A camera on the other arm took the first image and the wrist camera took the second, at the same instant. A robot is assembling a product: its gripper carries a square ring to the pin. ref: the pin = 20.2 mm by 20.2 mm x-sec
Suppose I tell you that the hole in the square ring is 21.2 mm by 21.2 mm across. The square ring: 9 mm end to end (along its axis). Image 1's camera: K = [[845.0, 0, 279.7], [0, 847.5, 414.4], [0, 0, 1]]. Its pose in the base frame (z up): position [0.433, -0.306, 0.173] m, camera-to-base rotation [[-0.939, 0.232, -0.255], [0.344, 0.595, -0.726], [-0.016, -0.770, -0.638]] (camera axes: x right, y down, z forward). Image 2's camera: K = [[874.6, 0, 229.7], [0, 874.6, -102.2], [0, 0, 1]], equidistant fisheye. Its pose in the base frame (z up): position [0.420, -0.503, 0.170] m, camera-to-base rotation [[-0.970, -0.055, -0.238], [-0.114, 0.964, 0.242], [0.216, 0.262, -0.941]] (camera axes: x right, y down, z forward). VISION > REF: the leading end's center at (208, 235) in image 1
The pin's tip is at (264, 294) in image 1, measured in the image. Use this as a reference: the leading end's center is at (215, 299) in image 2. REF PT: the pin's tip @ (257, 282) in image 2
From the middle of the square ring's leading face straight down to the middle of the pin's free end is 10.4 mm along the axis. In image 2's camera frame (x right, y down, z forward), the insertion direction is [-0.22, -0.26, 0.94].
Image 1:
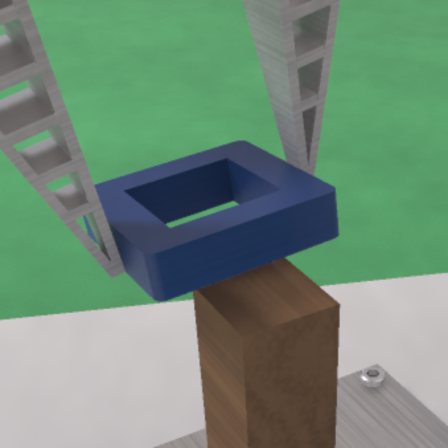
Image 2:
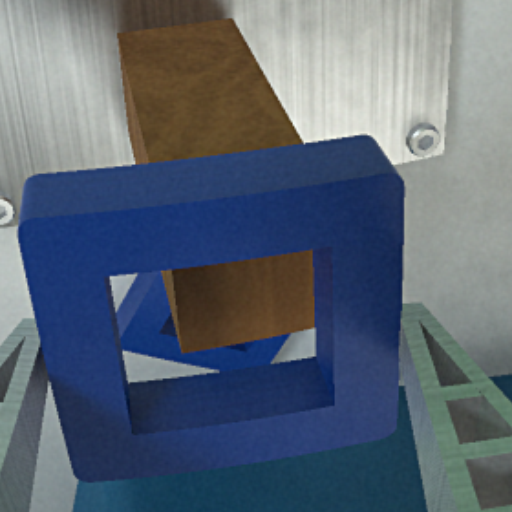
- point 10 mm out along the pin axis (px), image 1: (263, 245)
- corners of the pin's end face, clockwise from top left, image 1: (192, 284), (284, 256), (340, 303), (242, 336)
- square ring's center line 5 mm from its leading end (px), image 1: (204, 209)
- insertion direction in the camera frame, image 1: [0.02, 0.77, 0.64]
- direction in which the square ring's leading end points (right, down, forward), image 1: [0.12, 0.79, 0.60]
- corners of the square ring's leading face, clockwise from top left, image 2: (20, 174), (377, 130), (374, 387), (75, 430)
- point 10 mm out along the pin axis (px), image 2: (278, 336)
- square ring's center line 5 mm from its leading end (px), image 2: (222, 327)
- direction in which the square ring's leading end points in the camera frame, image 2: [-0.15, -0.18, 0.97]
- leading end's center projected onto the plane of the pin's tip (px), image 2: (197, 241)
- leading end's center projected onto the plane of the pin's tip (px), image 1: (212, 284)
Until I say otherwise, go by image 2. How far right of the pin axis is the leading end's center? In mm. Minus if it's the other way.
-5.1
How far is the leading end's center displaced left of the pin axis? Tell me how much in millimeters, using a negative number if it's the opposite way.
+5.1
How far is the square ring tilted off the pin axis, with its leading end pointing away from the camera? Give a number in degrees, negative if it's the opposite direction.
+6
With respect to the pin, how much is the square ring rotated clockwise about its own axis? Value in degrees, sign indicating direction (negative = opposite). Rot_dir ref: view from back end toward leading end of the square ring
0
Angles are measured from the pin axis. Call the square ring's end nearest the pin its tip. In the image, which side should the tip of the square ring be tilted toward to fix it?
Left
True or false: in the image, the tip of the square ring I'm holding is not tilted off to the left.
True
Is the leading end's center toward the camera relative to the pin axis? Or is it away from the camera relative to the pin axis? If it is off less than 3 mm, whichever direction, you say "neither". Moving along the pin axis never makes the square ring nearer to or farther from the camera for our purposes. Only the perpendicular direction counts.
toward
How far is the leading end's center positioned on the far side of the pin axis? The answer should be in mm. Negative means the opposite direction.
-9.2
